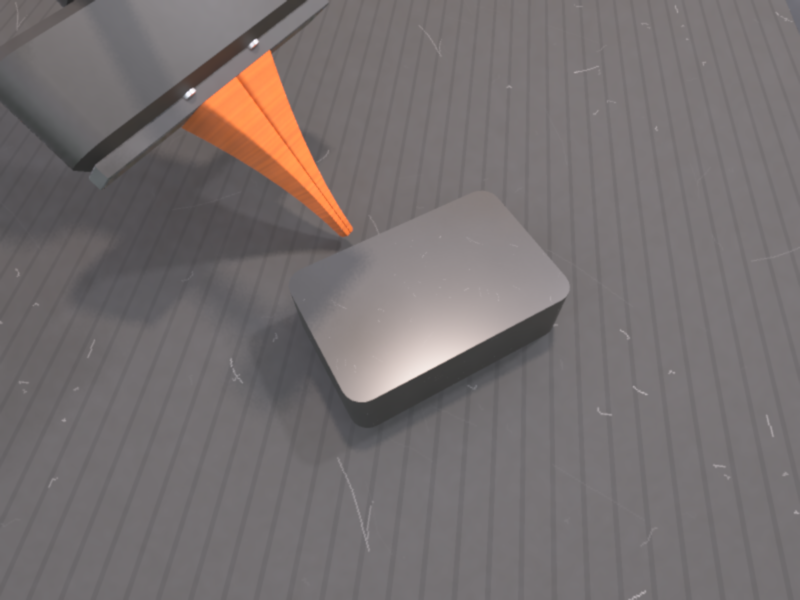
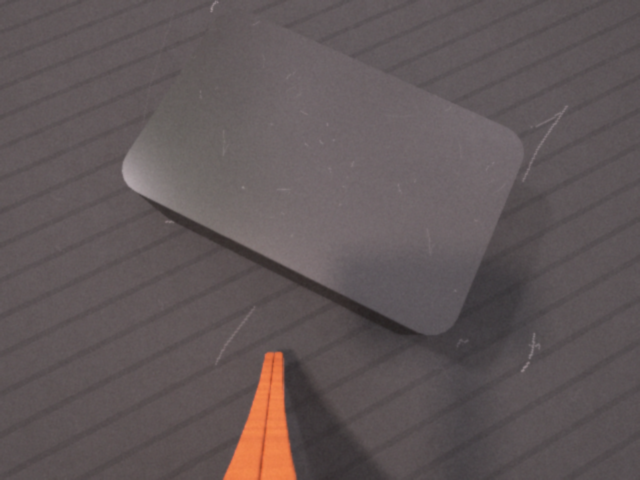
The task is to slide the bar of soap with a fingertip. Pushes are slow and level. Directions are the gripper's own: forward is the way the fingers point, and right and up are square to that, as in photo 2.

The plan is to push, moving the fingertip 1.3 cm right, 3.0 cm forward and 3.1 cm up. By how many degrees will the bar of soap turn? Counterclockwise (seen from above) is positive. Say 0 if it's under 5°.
0
